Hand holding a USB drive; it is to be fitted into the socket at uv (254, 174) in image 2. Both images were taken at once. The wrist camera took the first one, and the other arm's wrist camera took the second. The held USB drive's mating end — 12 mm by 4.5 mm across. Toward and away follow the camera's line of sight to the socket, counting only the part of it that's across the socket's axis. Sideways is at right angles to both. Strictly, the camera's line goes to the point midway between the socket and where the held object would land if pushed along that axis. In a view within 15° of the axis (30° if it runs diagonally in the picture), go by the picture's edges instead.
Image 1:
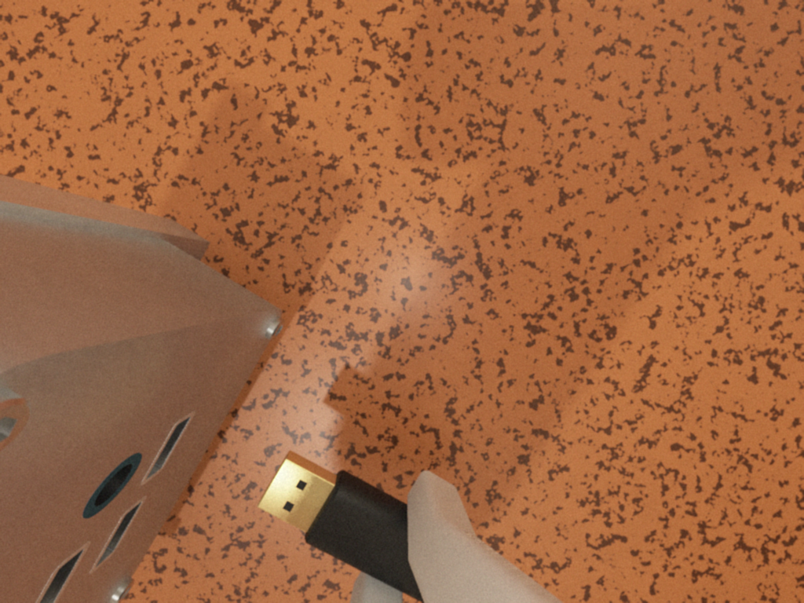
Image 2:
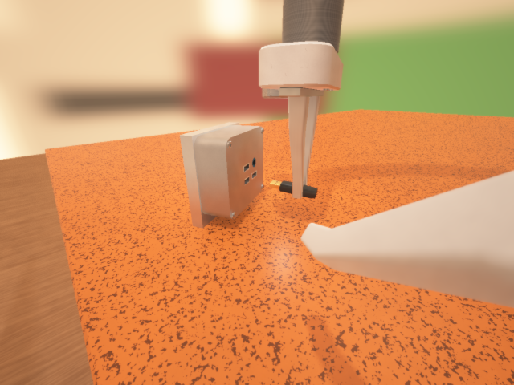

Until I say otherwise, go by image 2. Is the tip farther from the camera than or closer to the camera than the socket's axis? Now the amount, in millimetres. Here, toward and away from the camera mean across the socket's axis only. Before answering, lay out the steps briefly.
Image 2: tip at [271, 183], socket at [254, 174]
Image 1: tip at [273, 477], socket at [168, 447]
Let g be the gap along the axis, d the offset away from image 2's camera, and s the offset downward in image 2
s ≈ 7.4 mm
In image 2 it looks 19.8 mm out along the axis: 0.93 g + 0.37 d - 0.01 s = 19.8
In image 1 it looks -5.0 mm across the axis (down is positive): -0.98 d - 0.21 s = -5.0
Solving: g = 20.0 mm, d = 3.5 mm
Final answer: Farther, 3.5 mm

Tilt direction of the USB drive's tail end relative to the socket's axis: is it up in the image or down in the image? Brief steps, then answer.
Tip at [271, 183]
50 mm back along its center line: [315, 193]
If it were straight, that would be at [316, 189]
The difference has a component of 4.1 px down in the image
At about 0.95 px/mm, that's 4.1 / 0.95 = 4.3 mm
Its tail end leans asin(4.3 / 50) = 5° that way, so its tip points up in the image
Final answer: Down

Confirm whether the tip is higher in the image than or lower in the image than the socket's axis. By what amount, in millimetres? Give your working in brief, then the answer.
Tip at [271, 183], socket at [254, 174]
Gap along the axis ≈ 19.9 mm
Pushed straight in, it lands at [254, 181]
Its miss has a component of 6.5 px down in the image
Scale that way ≈ 0.88 px/mm
Offset = 6.5 / 0.88 = 7.4 mm
Final answer: Lower, 7.4 mm

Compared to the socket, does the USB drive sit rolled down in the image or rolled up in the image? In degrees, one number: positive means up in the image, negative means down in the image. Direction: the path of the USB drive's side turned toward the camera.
1

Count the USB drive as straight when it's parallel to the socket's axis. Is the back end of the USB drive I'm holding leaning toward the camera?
No.

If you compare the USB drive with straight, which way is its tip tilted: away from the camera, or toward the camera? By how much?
Toward the camera, 2 degrees
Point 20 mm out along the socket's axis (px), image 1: [258, 500]
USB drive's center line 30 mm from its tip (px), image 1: [394, 541]
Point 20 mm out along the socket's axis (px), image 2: [271, 176]
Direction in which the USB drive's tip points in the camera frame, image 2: [-0.92, -0.22, 0.31]
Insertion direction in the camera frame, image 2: [-0.93, -0.14, 0.35]
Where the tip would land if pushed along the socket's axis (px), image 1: [192, 429]

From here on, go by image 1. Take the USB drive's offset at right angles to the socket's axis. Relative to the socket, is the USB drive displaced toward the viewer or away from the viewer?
Away from the viewer

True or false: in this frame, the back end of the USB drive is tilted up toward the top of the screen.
True
